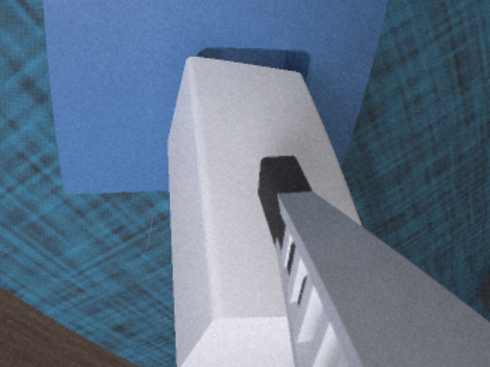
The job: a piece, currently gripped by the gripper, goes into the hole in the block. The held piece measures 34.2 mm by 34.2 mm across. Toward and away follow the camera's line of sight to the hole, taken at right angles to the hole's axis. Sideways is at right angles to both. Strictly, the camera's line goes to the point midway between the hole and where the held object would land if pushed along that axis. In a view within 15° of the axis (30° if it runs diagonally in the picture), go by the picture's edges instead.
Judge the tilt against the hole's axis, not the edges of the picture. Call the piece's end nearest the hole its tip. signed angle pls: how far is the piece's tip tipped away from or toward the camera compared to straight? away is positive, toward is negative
-7°
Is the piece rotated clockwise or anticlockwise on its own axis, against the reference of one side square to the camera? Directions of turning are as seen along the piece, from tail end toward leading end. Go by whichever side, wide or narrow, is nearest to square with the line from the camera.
clockwise
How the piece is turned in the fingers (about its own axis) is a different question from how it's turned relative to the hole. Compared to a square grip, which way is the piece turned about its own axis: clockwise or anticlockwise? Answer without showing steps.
clockwise
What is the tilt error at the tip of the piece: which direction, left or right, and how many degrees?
Right, 9°
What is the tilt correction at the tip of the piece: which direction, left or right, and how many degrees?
Left, 9°
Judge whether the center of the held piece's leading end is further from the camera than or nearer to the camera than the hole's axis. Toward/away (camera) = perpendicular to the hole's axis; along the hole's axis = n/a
nearer
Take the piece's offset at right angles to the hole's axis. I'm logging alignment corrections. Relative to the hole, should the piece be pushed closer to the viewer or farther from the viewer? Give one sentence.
It should be pushed farther from the viewer.
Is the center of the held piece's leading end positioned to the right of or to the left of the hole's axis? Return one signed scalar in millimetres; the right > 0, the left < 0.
-6
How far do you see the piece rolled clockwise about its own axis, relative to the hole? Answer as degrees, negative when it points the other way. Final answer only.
6
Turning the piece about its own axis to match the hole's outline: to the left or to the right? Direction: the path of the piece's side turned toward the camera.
left
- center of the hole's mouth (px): (250, 104)
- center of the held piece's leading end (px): (232, 110)
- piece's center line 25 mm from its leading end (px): (245, 173)
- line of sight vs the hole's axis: 34°
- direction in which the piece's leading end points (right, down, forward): [-0.04, -0.72, 0.69]
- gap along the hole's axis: 9 mm
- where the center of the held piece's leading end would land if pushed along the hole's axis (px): (225, 96)
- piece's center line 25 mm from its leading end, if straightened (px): (255, 160)
